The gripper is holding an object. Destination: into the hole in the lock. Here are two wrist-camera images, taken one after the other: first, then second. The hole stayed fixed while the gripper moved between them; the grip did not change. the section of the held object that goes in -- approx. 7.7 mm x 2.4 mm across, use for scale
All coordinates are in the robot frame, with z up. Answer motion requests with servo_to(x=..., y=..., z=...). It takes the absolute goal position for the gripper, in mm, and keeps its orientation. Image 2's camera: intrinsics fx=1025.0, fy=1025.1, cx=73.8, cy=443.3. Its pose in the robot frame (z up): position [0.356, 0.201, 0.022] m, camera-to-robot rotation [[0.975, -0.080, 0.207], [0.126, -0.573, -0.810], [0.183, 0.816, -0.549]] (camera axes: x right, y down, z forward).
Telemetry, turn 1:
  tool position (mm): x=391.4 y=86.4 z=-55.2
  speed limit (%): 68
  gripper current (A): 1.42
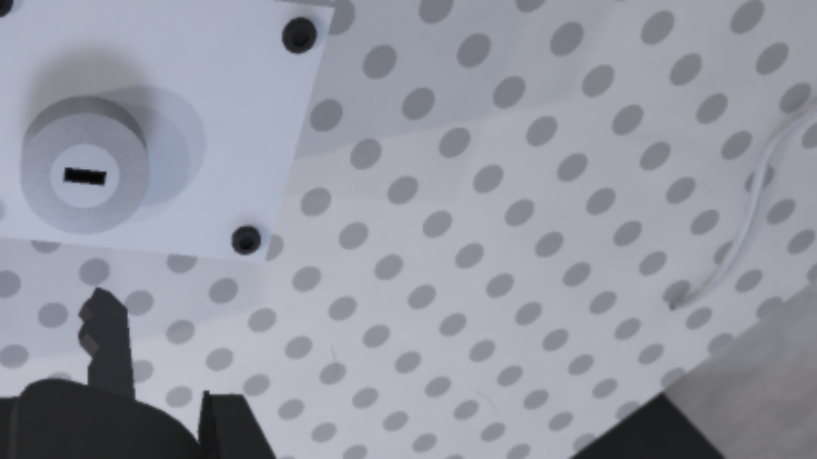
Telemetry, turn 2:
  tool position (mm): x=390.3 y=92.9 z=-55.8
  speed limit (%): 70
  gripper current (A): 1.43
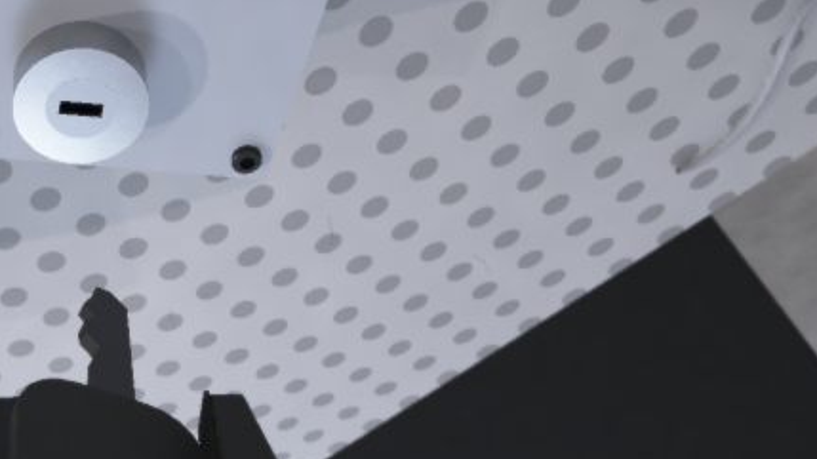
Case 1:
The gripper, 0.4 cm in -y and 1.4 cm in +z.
servo_to(x=390.3, y=88.9, z=-41.8)
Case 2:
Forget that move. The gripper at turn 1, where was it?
x=391.4 y=86.4 z=-55.2
